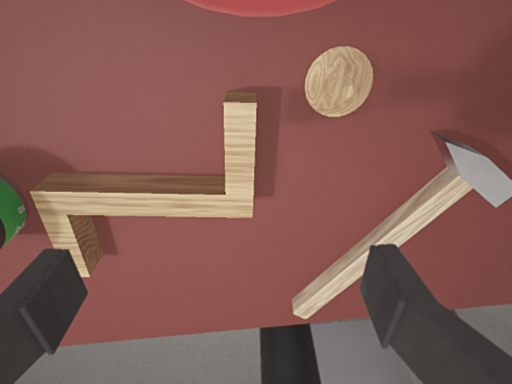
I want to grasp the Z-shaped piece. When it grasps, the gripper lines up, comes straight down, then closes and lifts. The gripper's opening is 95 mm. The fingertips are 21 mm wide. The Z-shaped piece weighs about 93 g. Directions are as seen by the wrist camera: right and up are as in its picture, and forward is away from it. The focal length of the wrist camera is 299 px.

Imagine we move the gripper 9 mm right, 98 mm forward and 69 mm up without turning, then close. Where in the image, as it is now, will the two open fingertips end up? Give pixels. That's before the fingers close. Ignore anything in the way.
(180, 127) and (324, 126)

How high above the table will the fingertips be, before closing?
17 mm

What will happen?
It's held firmly, and lifts cleanly.

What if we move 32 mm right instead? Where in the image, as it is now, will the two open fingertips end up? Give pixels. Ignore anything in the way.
(176, 271) and (458, 267)

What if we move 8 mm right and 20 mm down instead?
(105, 331) and (389, 326)
